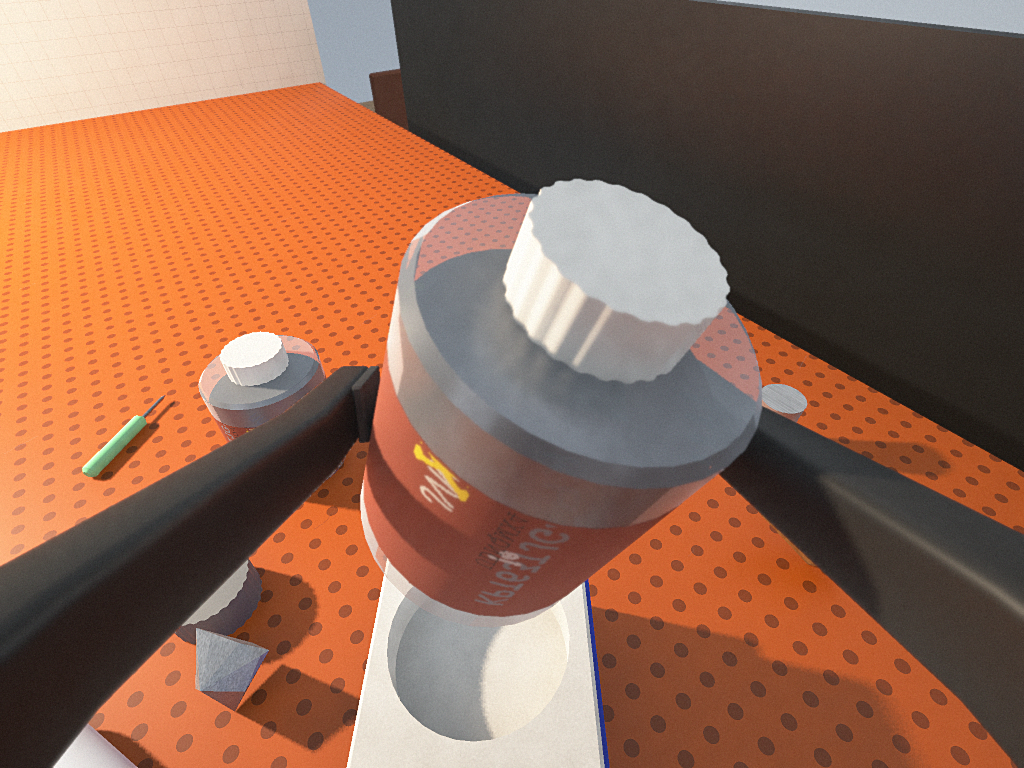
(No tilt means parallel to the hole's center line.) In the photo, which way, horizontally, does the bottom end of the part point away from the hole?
Left
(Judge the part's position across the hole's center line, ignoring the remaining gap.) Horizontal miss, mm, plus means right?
5 mm
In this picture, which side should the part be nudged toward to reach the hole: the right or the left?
It should be nudged toward the left.
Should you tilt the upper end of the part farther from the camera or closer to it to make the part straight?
farther
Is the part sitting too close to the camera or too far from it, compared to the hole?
Too far
